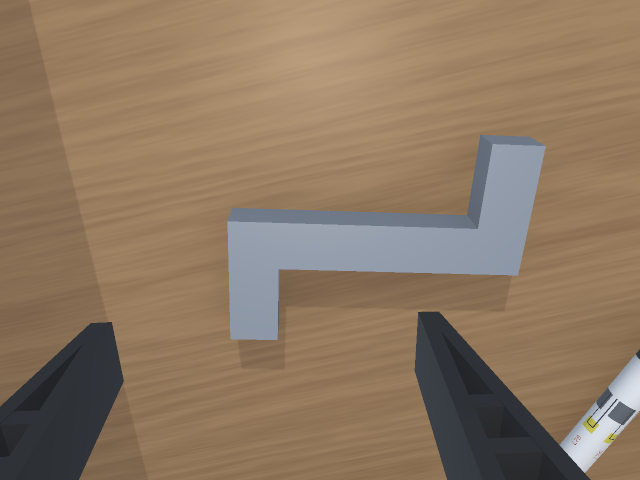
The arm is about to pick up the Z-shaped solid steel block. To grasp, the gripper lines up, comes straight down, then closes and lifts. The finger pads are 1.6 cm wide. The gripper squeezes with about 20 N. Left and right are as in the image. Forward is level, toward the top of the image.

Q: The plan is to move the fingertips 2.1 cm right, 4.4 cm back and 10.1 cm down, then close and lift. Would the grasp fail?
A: Yes

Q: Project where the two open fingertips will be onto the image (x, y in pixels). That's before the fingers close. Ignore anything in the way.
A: [256, 298] and [412, 293]

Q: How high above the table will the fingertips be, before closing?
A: 0.4 cm
